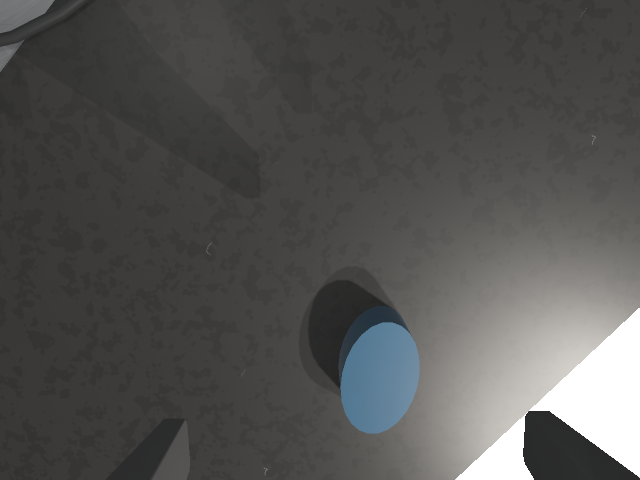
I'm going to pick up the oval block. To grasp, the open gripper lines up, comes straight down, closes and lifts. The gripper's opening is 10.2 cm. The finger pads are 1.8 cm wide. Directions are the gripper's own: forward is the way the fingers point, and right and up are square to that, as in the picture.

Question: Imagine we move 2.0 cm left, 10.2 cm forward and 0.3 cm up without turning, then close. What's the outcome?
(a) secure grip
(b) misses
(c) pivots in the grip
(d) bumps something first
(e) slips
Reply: d

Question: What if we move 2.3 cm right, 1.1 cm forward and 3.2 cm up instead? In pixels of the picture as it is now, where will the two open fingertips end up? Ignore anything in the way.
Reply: (263, 329) and (588, 322)

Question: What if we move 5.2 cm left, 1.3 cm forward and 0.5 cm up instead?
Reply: (39, 409) and (350, 402)

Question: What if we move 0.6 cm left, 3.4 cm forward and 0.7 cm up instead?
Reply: (195, 371) and (470, 365)

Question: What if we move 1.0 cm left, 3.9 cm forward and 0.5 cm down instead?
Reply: (190, 394) and (455, 388)

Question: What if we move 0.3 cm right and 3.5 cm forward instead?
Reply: (219, 387) and (492, 381)

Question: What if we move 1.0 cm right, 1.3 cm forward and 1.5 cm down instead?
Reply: (231, 459) and (536, 452)
